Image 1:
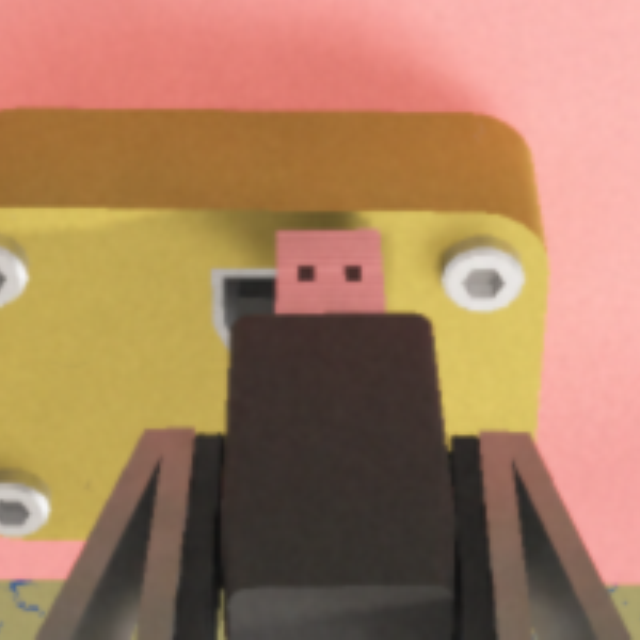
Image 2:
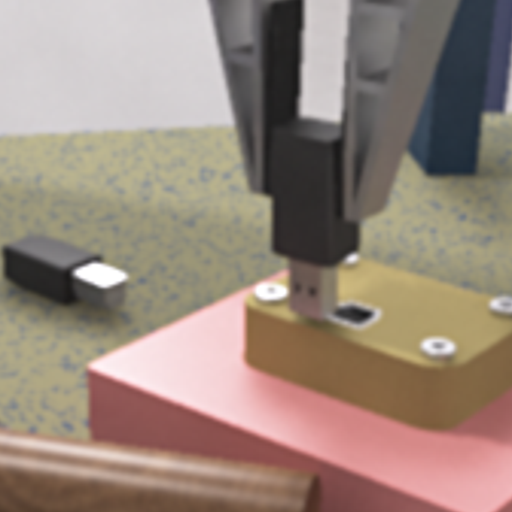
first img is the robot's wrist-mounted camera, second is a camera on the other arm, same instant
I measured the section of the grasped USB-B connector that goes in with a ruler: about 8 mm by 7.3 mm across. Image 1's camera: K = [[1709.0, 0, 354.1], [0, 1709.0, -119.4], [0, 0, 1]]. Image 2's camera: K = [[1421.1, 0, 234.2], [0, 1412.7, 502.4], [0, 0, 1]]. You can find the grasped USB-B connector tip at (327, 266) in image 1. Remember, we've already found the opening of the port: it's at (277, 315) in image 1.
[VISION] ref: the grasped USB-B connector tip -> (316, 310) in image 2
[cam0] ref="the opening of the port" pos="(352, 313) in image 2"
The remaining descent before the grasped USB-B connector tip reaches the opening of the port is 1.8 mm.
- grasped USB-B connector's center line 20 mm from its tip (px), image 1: (333, 448)
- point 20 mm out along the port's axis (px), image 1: (265, 508)
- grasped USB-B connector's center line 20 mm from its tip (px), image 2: (315, 213)
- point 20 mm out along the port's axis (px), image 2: (359, 218)
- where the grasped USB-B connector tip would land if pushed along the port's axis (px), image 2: (315, 318)
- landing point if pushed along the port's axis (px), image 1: (328, 250)

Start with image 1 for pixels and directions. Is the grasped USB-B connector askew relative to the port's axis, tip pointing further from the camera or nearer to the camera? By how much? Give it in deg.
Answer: further, 3°

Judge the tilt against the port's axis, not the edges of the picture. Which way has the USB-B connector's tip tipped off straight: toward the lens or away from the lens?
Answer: Away from the lens, by 3°.

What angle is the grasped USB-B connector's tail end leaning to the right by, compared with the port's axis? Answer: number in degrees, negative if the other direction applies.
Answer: 2

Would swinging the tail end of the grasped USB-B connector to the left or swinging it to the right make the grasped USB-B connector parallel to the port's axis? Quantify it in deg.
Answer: left, 2°

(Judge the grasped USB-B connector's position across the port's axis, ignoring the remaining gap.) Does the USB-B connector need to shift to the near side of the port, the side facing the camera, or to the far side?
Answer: far

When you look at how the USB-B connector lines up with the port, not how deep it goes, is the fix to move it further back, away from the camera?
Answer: Yes

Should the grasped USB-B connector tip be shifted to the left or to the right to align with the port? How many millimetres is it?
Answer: left, 3.9 mm

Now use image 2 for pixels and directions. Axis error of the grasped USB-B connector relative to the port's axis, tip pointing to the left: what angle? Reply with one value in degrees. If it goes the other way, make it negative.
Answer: -3

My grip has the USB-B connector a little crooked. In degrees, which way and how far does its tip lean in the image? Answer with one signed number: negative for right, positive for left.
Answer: -3°
